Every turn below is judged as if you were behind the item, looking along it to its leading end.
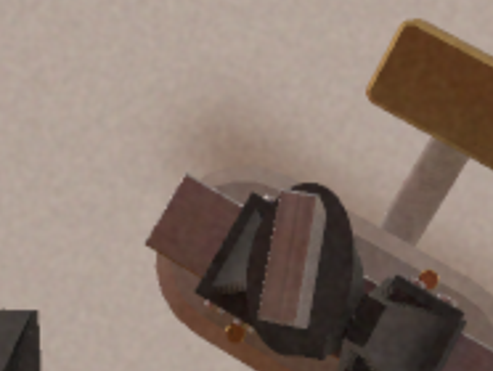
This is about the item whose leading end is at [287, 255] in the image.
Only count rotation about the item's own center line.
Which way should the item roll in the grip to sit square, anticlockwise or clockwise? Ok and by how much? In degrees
anticlockwise, 20°
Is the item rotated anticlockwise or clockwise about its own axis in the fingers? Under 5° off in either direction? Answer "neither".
clockwise
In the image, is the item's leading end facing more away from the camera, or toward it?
toward
